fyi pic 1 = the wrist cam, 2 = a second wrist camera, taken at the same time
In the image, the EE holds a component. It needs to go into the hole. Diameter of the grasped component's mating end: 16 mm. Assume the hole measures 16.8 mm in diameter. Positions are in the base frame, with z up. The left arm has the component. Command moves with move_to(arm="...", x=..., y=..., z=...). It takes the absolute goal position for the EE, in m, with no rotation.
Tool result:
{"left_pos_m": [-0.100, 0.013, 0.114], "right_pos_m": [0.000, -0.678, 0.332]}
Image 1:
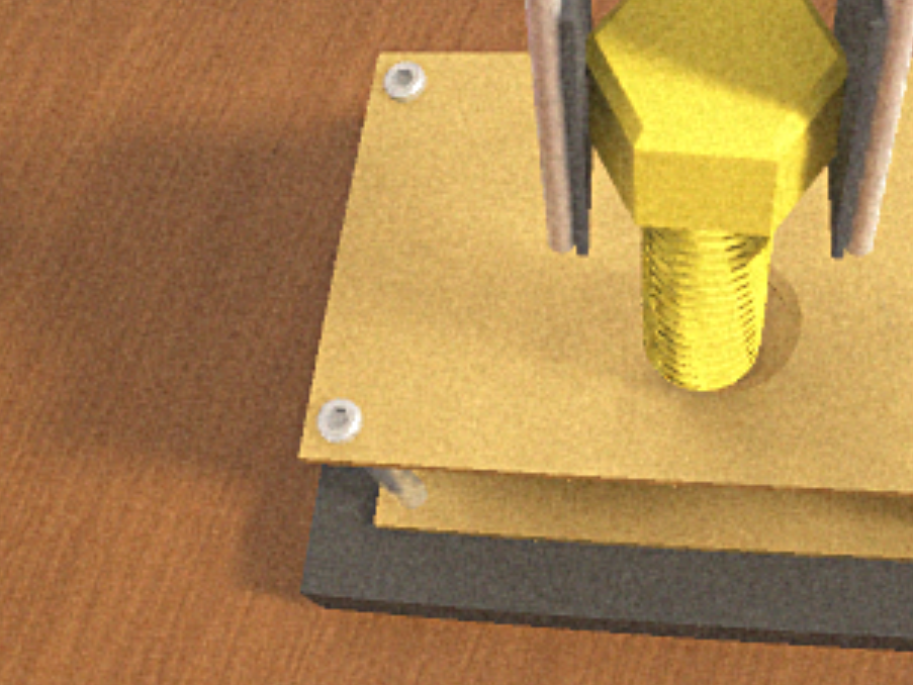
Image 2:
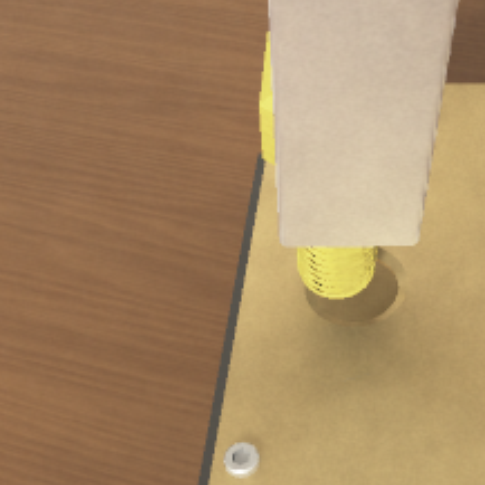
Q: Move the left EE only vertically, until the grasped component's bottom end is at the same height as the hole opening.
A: move_to(arm="left", x=-0.100, y=0.013, z=0.111)
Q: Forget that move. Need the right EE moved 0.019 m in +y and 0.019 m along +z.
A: move_to(arm="right", x=0.000, y=-0.659, z=0.351)
